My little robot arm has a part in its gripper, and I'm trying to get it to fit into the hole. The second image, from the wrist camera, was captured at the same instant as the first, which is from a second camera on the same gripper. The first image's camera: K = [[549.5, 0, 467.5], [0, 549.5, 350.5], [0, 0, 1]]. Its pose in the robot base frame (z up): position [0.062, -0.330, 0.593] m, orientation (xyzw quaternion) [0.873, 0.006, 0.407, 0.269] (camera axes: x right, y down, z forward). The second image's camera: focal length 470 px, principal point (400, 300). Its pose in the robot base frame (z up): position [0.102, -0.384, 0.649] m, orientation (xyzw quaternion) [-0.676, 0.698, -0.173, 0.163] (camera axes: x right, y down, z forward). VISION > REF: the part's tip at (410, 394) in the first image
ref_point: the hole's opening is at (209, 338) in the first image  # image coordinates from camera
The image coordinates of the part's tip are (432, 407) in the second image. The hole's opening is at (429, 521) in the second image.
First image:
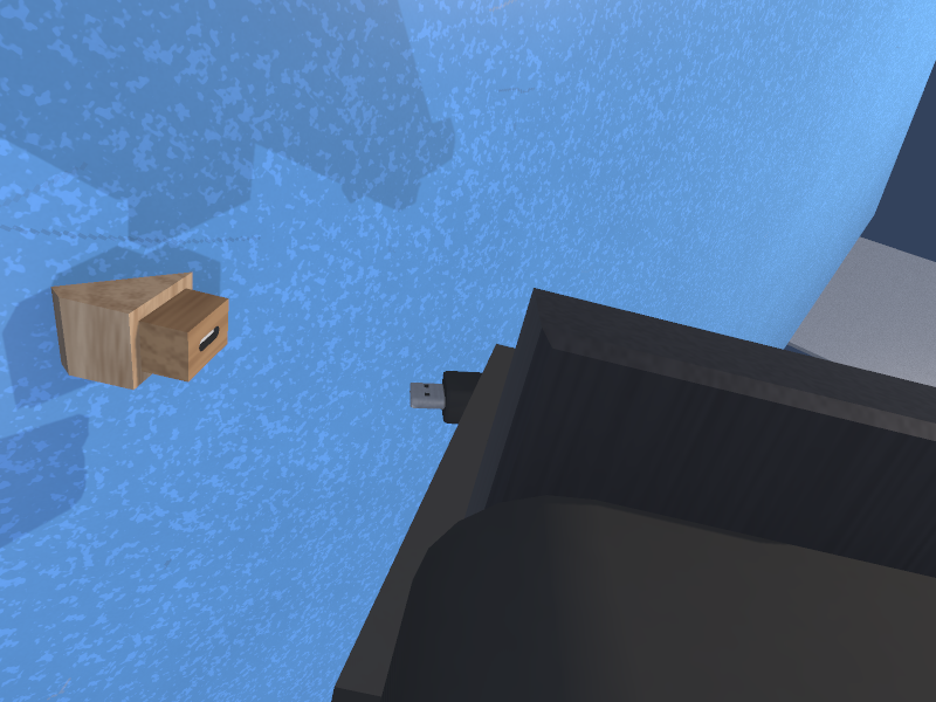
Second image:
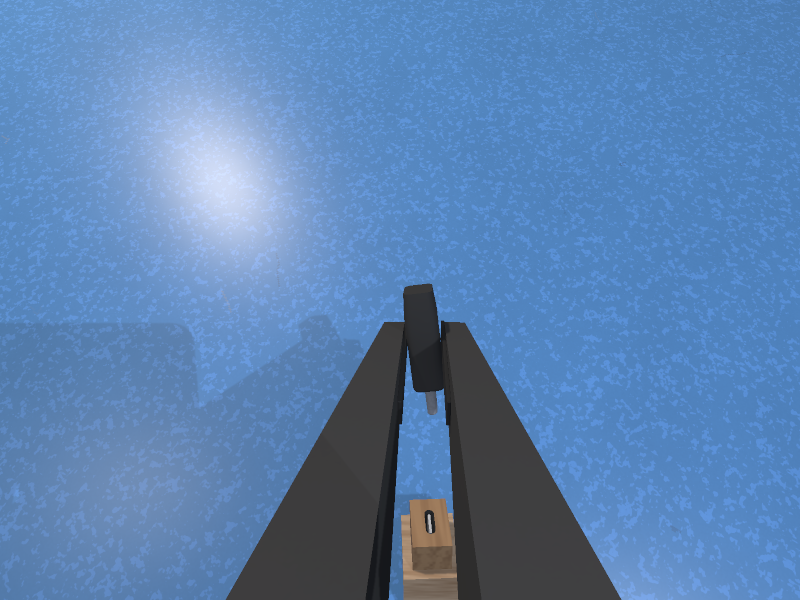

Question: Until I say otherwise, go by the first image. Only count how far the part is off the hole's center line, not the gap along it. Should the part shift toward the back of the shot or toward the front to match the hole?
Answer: Toward the back
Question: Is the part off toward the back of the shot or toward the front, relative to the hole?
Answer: Toward the front
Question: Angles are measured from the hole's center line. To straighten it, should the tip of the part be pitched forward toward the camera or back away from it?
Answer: The tip should be pitched back away from the camera.
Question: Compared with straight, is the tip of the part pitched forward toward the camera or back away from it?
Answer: The tip is pitched forward toward the camera.
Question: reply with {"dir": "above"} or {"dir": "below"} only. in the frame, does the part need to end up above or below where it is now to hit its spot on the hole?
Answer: {"dir": "above"}
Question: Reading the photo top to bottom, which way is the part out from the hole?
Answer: Toward the bottom
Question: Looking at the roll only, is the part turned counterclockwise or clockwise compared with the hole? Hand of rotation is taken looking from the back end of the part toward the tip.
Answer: clockwise
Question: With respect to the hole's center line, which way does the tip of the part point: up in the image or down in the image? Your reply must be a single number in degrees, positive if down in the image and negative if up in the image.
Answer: 11
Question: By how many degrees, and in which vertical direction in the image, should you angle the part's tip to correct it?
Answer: 11° up
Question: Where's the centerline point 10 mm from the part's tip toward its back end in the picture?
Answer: (457, 396)
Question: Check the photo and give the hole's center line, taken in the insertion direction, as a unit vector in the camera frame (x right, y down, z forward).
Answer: [-0.97, -0.23, -0.05]
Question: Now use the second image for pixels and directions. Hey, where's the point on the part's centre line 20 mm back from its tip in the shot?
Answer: (423, 334)
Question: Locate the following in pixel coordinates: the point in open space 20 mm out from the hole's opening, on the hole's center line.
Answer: (430, 469)
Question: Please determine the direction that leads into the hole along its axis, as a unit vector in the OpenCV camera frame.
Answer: [0.02, 0.92, 0.39]
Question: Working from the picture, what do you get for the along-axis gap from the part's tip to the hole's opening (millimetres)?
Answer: 43.7
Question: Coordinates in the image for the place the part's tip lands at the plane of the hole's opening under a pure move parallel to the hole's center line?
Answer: (431, 530)
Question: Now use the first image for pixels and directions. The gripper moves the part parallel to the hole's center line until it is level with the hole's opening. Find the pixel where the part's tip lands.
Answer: (201, 345)
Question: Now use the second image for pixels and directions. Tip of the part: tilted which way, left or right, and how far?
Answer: 7° to the right
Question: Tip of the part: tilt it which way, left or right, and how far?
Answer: 7° to the left
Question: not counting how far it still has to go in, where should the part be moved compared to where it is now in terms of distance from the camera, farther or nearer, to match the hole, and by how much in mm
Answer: farther, 3.2 mm
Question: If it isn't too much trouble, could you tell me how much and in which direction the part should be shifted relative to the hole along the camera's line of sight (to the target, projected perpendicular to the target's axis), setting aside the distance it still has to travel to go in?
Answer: 3.2 mm away from the camera
